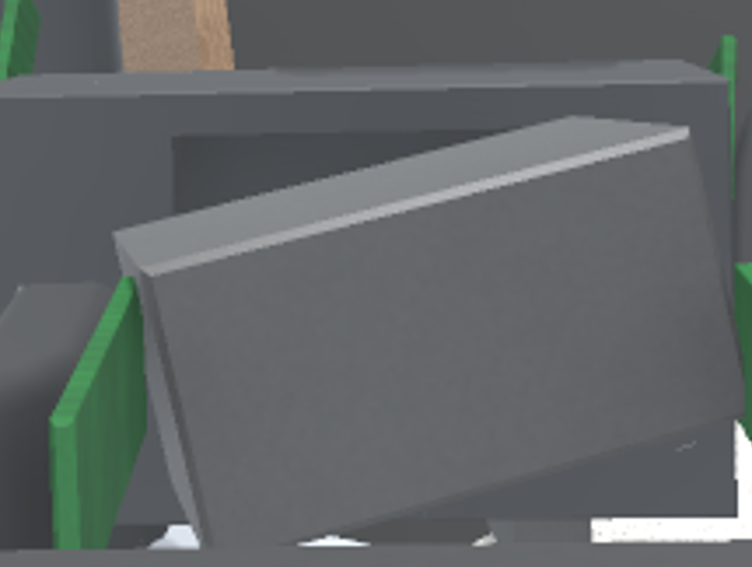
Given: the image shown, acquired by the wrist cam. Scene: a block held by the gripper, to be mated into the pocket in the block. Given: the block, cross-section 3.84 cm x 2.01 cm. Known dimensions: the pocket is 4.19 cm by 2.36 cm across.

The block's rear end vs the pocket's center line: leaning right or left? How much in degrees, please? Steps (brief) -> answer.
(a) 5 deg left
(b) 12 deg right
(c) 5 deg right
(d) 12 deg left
Leading end at (374, 294)
20 mm back along its center line: (432, 329)
If it were straight, that would be at (374, 347)
The difference has a component of 58.3 px right
At about 14.38 px/mm, that's 58.3 / 14.38 = 4.1 mm
Its rear end leans asin(4.1 / 20) = 12° that way, so its leading end points left
Answer: b

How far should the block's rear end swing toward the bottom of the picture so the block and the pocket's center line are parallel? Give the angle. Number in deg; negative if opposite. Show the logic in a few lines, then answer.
Leading end at (374, 294)
20 mm back along its center line: (432, 329)
If it were straight, that would be at (374, 347)
The difference has a component of 17.3 px toward the top of the picture
At about 14.28 px/mm, that's 17.3 / 14.28 = 1.2 mm
Its rear end leans asin(1.2 / 20) = 3° that way, so its leading end points toward the bottom of the picture
Answer: +3

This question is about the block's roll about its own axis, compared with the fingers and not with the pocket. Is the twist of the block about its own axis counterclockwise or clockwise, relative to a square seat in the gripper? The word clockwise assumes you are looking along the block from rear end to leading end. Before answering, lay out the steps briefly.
Across its leading end, its midline runs from (347, 179) to (401, 408)
Square in the fingers, that would run from (371, 176) to (377, 412)
So it's rolled about 12° counterclockwise
Answer: counterclockwise

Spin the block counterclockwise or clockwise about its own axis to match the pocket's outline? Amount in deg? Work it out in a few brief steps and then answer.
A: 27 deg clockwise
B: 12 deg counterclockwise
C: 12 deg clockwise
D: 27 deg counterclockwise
Across its leading end, its midline runs from (347, 179) to (401, 408)
Matched to the pocket, that would run from (370, 176) to (377, 412)
So it's rolled about 12° counterclockwise
Answer: C
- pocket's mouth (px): (415, 265)
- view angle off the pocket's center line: 10 deg
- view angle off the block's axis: 14 deg
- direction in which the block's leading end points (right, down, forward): [-0.16, 0.03, 0.99]

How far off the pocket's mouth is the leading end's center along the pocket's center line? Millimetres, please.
Can't tell exactly when looking along the axis: roughly 4 to 22 mm. A look from the side would help.
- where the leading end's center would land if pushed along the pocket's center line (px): (374, 266)
